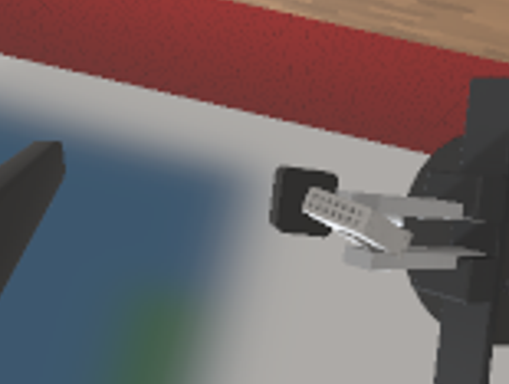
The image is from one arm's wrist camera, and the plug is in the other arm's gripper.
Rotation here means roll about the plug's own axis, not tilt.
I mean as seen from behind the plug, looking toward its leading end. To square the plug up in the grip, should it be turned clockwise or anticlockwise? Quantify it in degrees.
Clockwise, 9.2 degrees

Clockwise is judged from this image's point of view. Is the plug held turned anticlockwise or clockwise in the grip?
Clockwise
